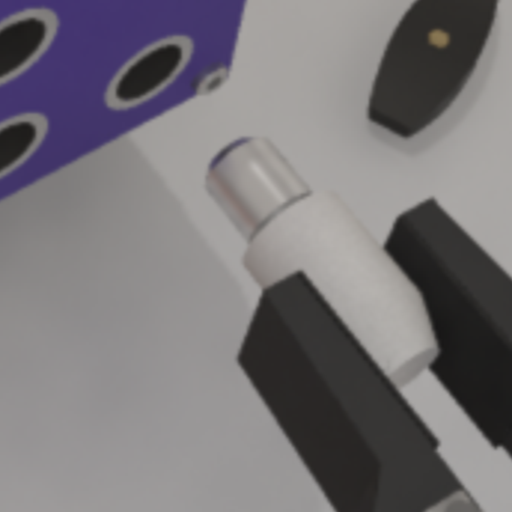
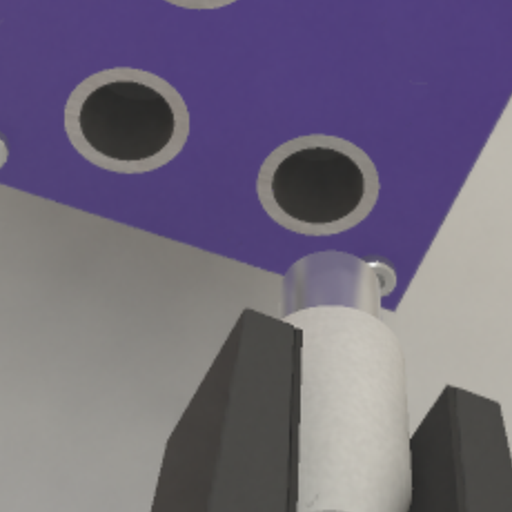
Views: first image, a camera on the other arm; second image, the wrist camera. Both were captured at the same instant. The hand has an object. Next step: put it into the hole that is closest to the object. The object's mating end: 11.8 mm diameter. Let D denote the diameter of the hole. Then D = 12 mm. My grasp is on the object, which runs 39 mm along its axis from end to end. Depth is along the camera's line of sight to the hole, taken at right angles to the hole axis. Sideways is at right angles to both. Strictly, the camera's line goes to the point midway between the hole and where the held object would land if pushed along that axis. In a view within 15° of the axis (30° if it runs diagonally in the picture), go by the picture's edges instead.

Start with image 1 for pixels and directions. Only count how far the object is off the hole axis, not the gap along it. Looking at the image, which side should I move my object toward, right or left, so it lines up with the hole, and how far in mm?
Left, 1.6 mm
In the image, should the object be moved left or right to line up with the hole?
Left
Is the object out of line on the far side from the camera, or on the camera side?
On the far side from the camera, 0.9 mm.
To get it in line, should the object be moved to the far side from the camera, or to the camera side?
To the camera side, 0.9 mm.
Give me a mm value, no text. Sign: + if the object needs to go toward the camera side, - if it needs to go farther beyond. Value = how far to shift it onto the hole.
0.9
